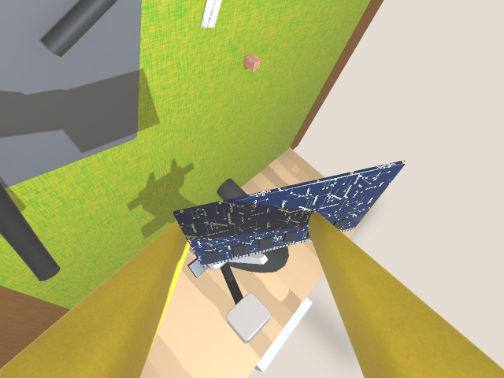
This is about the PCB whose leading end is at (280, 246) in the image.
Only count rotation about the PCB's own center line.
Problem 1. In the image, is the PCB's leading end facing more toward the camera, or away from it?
Away
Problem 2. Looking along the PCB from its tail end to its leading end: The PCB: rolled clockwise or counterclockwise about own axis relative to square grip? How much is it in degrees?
Counterclockwise, 15°
